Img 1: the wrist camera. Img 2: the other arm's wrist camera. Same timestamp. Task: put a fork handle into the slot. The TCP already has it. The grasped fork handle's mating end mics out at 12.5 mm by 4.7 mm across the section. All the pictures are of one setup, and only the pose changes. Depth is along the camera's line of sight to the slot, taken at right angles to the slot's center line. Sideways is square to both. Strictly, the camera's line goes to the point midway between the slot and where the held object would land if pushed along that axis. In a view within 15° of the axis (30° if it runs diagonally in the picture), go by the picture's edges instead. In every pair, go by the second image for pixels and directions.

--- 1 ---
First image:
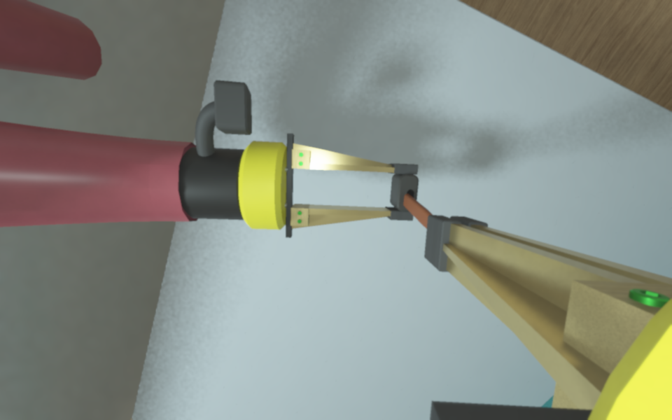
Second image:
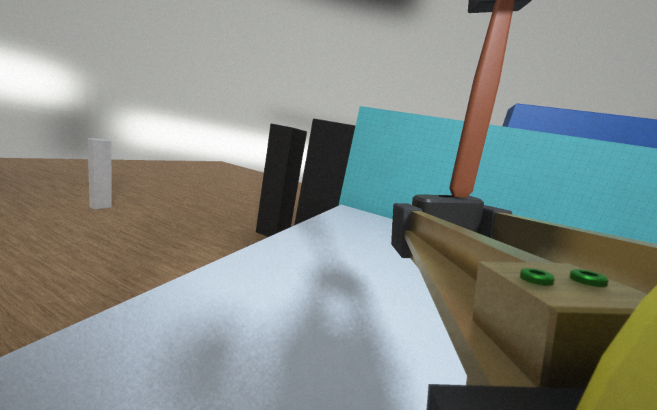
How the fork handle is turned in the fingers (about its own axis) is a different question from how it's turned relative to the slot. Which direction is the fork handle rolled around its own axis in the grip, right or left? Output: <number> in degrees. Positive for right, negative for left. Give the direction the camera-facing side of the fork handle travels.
0.0
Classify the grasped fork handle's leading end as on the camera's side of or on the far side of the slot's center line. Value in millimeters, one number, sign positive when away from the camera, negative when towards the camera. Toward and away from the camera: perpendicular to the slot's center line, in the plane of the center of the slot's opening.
-3
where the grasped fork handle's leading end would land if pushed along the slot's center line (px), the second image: [459, 197]

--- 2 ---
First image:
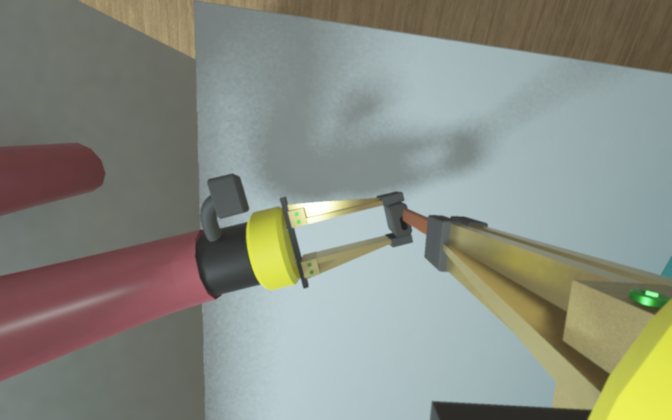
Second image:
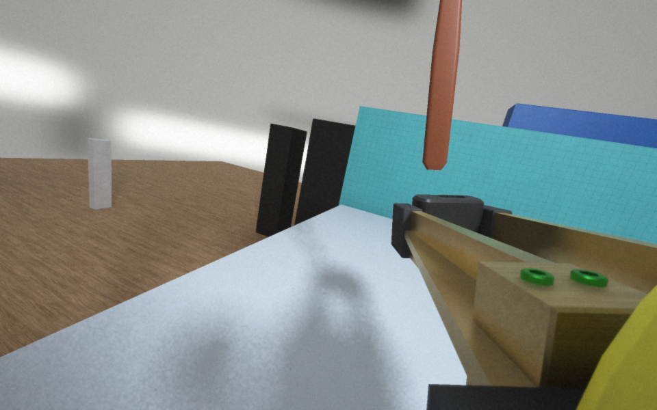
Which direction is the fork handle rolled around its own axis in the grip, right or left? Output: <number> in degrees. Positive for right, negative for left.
0.0
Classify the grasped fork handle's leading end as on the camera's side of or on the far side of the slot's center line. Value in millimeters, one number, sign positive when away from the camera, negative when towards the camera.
-5
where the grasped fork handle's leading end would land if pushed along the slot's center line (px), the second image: [431, 196]

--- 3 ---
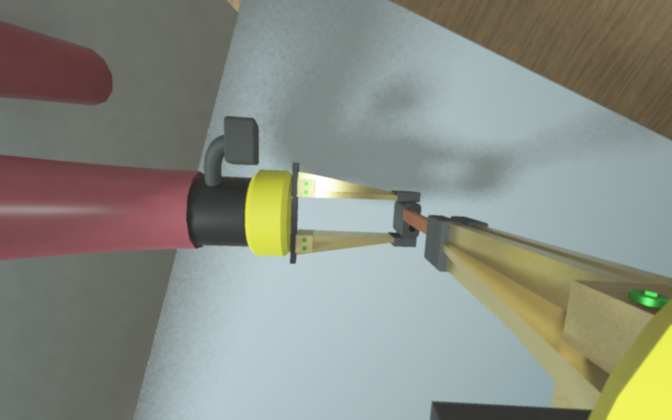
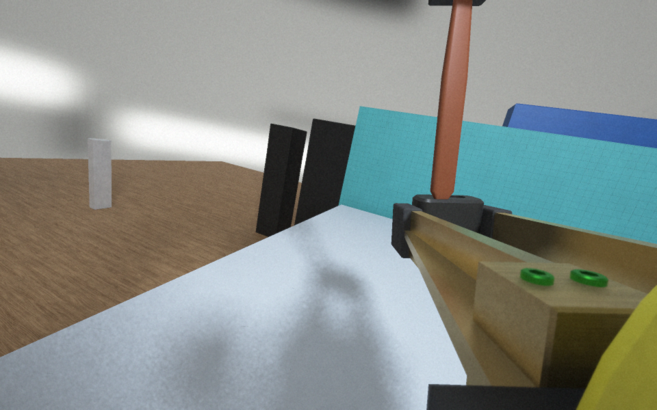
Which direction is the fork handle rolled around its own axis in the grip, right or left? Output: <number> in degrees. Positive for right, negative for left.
6.1
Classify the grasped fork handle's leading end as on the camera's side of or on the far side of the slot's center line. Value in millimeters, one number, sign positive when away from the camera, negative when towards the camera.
-12
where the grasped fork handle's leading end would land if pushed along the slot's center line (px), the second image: [441, 199]

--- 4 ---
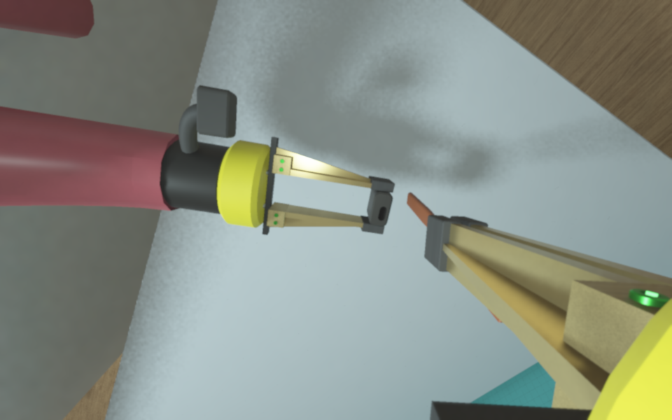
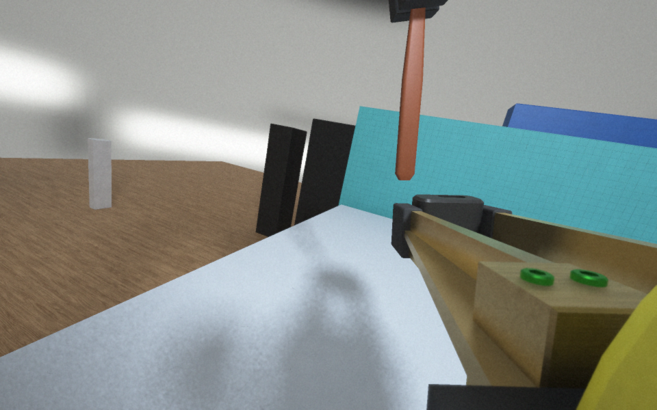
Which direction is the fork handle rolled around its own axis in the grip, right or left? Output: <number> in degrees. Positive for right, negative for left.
0.1
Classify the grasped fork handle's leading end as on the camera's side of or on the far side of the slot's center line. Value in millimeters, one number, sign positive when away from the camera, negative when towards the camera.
11
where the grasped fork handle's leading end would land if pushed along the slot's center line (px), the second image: [403, 190]

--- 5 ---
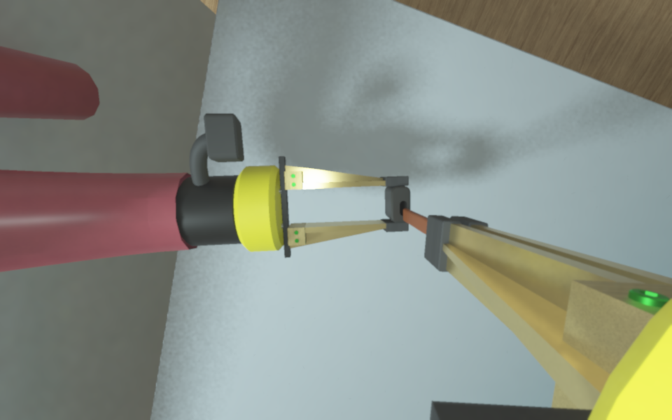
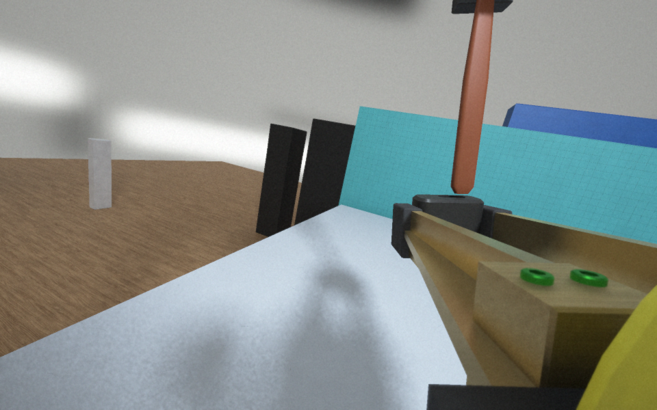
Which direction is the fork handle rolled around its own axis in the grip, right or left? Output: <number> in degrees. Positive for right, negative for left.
5.3
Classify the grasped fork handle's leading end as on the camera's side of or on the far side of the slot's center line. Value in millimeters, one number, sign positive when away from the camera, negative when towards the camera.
3
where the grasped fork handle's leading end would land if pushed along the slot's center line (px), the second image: [460, 196]
